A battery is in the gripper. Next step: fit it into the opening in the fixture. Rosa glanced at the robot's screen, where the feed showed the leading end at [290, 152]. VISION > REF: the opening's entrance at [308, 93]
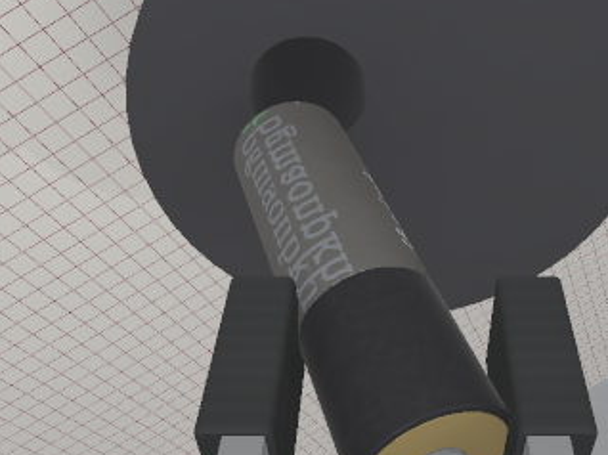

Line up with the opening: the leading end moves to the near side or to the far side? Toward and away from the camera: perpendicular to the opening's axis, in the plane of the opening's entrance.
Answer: near side
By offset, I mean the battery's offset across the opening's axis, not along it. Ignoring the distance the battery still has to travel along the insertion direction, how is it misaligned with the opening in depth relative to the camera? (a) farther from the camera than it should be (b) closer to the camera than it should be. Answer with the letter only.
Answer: a
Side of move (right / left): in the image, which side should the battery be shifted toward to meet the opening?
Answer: Right
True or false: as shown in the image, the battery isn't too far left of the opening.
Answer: False
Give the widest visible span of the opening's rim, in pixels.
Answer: 118 px
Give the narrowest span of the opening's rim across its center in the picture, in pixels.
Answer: 106 px
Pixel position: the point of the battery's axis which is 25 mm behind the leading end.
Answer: [329, 234]
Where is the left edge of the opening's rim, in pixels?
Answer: [248, 90]
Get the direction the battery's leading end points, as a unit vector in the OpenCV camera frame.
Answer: [-0.35, -0.65, 0.68]
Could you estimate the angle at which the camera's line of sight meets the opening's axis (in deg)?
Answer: 29 degrees
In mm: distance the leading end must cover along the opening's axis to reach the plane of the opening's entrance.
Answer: 7 mm
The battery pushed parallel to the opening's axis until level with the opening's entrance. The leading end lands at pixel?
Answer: [291, 131]
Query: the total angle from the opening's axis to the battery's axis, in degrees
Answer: 15 degrees
